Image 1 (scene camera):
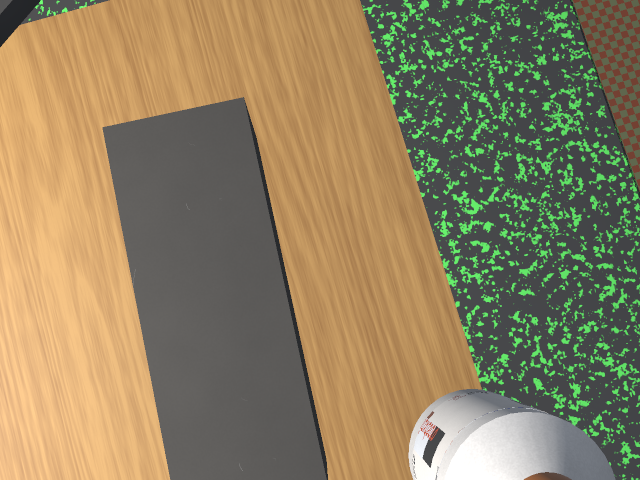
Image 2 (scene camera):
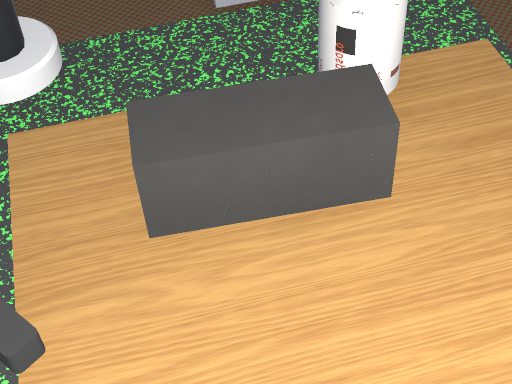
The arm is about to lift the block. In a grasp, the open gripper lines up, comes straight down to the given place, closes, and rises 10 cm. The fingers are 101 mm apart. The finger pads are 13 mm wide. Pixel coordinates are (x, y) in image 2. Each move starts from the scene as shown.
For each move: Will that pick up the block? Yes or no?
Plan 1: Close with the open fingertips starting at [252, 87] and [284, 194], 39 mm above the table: Yes
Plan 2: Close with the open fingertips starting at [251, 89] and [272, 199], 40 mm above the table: Yes
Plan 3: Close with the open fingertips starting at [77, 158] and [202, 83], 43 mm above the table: No
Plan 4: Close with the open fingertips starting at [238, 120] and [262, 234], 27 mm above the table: Yes
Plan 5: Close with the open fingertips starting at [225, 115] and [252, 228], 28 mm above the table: Yes
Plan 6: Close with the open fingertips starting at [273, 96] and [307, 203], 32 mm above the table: Yes
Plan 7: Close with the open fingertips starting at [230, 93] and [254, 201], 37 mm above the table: Yes
